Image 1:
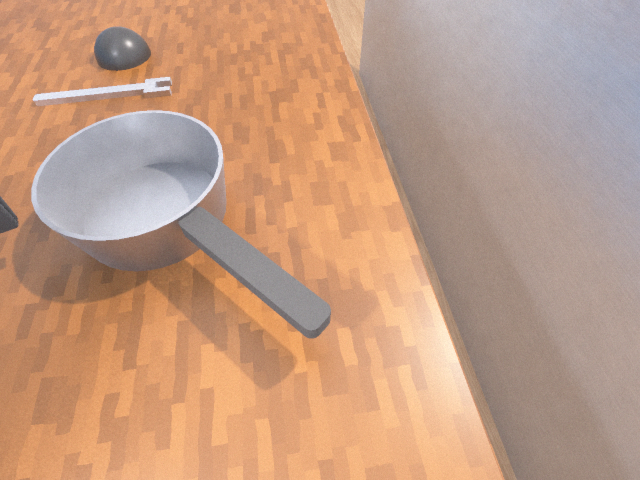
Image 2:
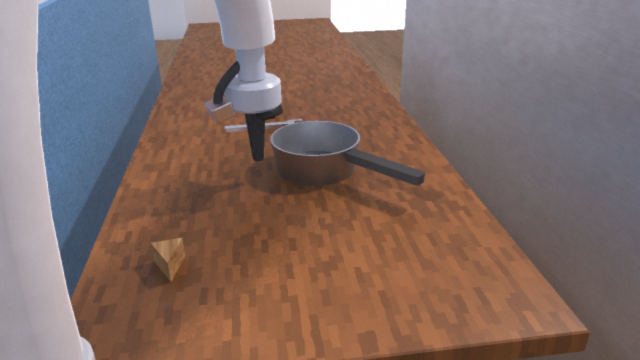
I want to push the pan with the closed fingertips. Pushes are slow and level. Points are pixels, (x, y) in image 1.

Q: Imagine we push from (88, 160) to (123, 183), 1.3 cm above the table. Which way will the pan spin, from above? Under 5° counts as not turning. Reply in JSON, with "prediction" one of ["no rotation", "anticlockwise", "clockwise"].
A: {"prediction": "no rotation"}
